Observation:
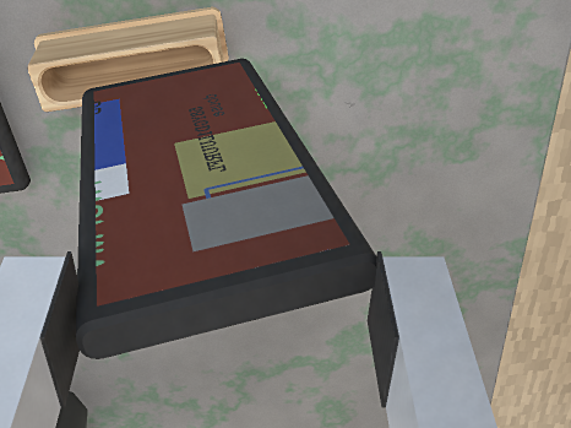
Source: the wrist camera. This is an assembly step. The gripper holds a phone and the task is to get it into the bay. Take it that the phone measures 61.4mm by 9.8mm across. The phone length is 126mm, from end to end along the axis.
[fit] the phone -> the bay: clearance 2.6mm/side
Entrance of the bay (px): (127,75)
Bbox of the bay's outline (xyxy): [36, 44, 216, 105]
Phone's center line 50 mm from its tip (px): (186,144)
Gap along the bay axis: 17.1 mm
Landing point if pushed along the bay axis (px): (171,63)
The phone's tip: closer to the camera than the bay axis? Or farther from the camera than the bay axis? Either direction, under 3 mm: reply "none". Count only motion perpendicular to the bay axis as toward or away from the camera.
Closer
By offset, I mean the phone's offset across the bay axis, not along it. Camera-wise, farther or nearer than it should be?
Nearer
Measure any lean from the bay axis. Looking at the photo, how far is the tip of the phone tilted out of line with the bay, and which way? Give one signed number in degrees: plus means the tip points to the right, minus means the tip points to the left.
-7°
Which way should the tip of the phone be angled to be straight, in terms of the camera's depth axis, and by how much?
Toward the camera, 9°
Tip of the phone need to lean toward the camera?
Yes
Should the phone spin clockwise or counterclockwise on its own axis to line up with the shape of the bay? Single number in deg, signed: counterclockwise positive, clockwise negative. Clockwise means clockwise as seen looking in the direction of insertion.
1
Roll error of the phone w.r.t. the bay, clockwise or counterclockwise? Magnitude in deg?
Clockwise, 1°
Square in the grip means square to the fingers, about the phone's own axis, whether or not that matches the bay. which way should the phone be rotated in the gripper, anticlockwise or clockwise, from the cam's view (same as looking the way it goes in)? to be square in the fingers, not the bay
clockwise
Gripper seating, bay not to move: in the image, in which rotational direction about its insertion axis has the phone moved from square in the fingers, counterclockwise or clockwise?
Counterclockwise
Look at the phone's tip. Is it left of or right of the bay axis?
Right
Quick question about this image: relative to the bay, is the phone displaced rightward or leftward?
It's displaced rightward.
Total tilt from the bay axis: 11°
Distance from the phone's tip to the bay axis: 17.5 mm
